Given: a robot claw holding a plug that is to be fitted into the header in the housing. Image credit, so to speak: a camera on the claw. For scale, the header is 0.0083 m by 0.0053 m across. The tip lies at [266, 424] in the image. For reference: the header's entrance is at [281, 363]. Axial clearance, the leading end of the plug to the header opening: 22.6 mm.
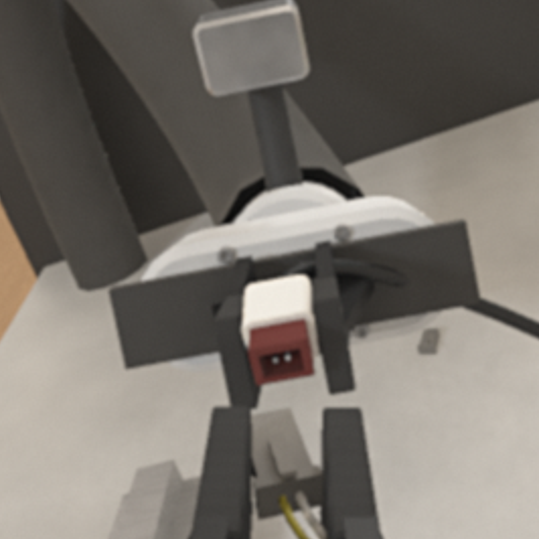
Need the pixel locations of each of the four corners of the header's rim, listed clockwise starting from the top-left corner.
[258, 356], [300, 348], [305, 370], [263, 378]
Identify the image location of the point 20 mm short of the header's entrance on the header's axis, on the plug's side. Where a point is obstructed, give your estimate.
[282, 433]
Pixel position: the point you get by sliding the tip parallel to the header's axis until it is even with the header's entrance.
[267, 346]
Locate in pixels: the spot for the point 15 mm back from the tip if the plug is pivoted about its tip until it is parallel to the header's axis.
[265, 494]
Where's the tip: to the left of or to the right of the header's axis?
Left
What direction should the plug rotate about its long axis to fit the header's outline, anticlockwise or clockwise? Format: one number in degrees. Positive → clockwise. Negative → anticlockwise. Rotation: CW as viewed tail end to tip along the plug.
-8
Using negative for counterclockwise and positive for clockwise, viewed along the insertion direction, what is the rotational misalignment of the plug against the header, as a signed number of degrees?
+8°
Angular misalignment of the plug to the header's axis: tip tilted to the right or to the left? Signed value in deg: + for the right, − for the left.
-12
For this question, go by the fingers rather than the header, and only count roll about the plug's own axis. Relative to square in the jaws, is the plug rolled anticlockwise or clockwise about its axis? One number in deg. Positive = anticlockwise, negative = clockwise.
4
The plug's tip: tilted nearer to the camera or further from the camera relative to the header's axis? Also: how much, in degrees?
Further, 3 degrees
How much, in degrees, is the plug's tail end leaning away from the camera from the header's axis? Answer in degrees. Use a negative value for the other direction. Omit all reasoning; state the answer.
-3
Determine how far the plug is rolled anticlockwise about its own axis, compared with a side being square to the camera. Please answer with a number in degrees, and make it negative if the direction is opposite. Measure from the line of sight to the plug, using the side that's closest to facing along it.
-11
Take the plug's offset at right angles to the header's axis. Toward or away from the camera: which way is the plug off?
Toward the camera
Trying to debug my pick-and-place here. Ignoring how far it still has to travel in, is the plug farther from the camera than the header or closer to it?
Closer
